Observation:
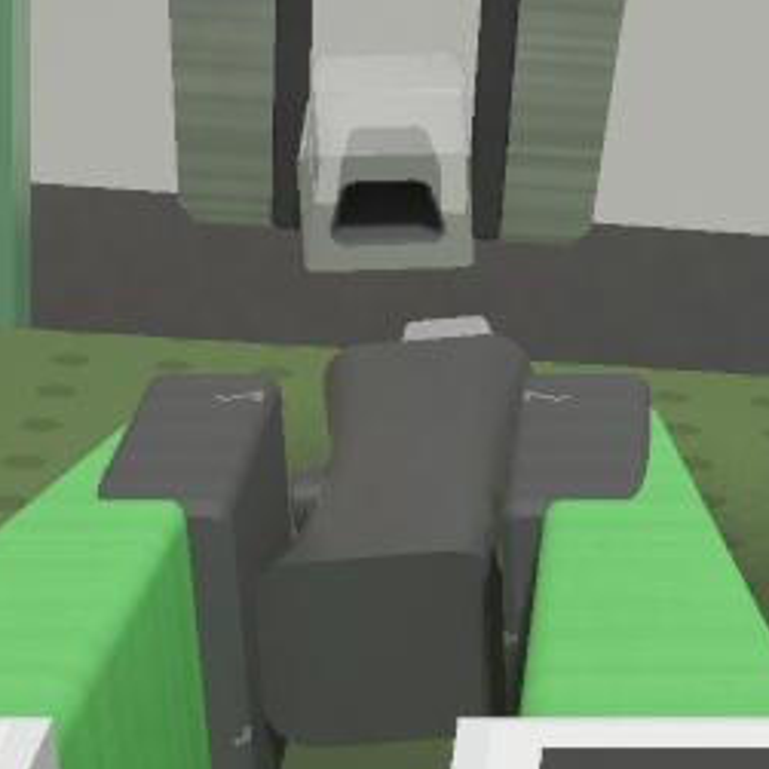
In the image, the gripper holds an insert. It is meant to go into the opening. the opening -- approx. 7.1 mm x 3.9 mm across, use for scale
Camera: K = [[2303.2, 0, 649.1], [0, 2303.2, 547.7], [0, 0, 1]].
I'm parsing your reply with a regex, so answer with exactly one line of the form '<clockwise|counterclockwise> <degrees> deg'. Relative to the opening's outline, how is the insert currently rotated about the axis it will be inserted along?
counterclockwise 4.9 deg
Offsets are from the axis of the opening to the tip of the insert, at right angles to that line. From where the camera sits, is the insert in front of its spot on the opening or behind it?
behind
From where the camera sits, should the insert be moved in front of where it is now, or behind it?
in front
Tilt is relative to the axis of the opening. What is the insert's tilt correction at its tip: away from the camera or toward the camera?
The tip needs 3.2° toward the camera.
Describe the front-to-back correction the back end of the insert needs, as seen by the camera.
Leaning away from the camera
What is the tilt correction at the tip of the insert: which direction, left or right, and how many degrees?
Left, 4.6°
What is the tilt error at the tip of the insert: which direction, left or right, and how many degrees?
Right, 4.6°
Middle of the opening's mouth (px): (386, 212)
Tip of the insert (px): (448, 342)
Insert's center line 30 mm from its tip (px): (403, 558)
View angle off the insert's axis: 20.3°
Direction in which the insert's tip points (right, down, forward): [-0.01, -0.42, 0.91]
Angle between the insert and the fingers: 1.3°
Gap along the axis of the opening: 19 mm
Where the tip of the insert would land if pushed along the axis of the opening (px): (446, 229)
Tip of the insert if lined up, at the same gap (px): (382, 324)
